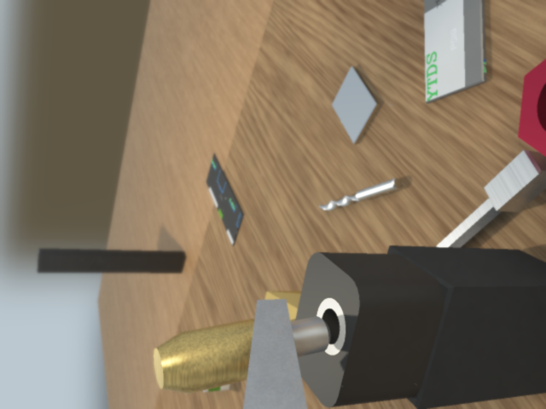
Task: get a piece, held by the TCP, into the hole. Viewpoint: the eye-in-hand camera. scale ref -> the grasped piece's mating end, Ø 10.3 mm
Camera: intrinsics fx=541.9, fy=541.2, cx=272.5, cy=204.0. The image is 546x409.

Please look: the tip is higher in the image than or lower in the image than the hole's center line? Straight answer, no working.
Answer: Lower

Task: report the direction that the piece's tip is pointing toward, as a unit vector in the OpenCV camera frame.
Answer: [0.90, -0.09, 0.42]

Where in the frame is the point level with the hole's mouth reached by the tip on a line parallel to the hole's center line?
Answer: [331, 332]

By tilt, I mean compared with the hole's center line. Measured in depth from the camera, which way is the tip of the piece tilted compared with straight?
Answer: Toward the camera

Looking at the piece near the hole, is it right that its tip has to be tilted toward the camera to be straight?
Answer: No

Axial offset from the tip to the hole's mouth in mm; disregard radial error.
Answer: 3 mm

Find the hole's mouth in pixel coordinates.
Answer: [330, 326]

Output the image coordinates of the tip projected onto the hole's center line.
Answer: [323, 326]

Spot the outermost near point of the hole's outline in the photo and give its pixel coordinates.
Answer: [339, 325]

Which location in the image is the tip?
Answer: [324, 332]

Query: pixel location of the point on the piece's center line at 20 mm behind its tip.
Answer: [262, 345]
